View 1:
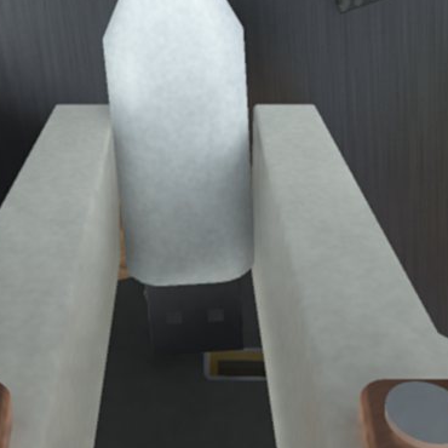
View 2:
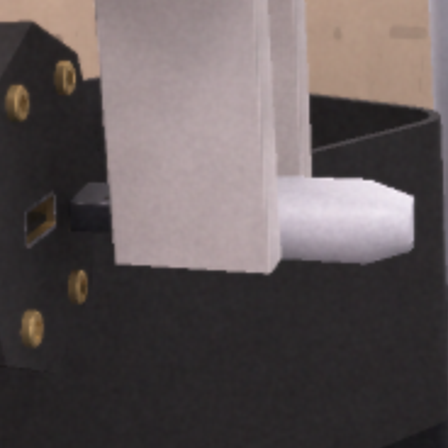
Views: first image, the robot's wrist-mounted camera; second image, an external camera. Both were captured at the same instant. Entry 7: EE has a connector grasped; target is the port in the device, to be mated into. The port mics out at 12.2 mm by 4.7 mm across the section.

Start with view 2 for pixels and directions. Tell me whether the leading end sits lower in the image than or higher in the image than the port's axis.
higher
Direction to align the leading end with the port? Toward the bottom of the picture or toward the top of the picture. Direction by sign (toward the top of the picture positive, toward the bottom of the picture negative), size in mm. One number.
-2.3
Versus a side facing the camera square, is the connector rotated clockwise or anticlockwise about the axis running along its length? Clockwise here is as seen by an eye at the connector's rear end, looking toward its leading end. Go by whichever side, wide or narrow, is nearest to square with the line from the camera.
anticlockwise
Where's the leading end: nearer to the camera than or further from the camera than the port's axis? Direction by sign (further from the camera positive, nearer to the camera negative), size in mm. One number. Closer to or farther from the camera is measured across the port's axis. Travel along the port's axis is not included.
7.2
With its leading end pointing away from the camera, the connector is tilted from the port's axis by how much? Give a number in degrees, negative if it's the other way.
-4.4
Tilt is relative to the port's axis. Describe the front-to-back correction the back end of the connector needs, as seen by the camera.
Leaning toward the camera
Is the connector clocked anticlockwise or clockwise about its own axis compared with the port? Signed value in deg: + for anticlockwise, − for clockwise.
1.3
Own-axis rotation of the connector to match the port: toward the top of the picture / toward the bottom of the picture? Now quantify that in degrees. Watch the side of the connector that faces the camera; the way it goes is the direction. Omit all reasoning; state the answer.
1.3° up
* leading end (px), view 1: (197,342)
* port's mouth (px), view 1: (254,364)
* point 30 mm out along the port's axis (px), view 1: (261,159)
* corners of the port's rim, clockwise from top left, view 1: (208,350), (298,352), (302,377), (208,376)
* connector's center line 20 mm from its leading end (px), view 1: (186,205)
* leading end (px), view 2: (78,205)
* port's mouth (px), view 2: (40,219)
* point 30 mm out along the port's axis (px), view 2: (239,229)
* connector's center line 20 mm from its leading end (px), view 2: (209,212)
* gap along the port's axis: 3.5 mm
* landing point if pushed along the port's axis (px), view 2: (56,204)
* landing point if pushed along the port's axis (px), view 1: (197,364)
